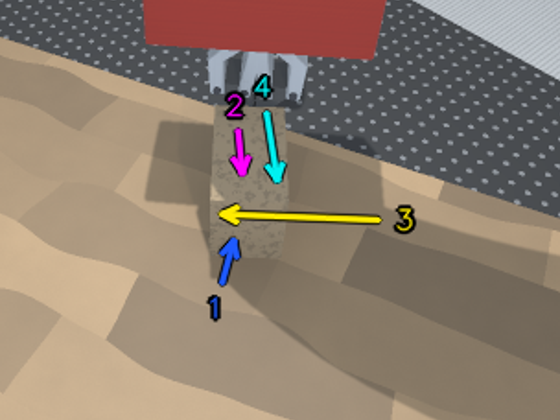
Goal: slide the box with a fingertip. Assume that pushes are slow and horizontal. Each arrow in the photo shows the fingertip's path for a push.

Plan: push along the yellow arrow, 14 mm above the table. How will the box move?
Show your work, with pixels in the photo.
The push goes from (378, 220) to (222, 214).
In the photo, it goes mostly left.
The center of mass is at (247, 180). Projected to the push's height, it's at (246, 191).
The push's line passes below the center of mass.
Pushing left, below the center of mass, turns it clockwise.
Answer: It slides, and turns clockwise by about 55° (seen from above).
